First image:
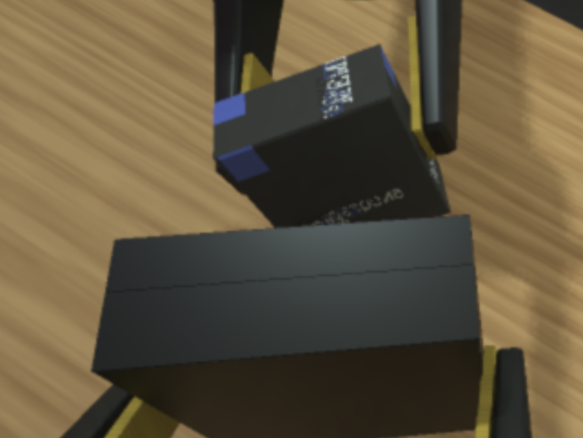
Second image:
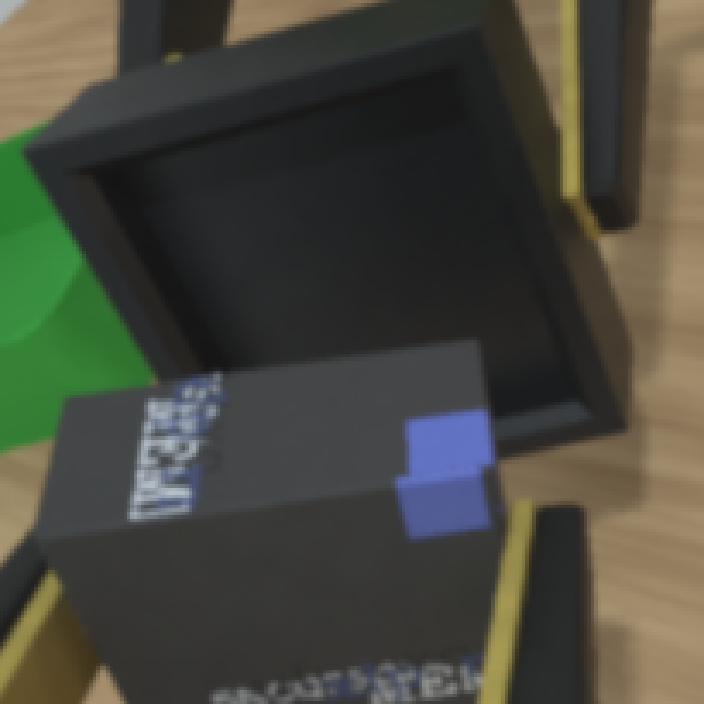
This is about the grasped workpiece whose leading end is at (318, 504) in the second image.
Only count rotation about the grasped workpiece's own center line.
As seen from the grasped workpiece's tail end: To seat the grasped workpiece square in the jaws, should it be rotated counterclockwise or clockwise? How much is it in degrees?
Counterclockwise, 0.8°
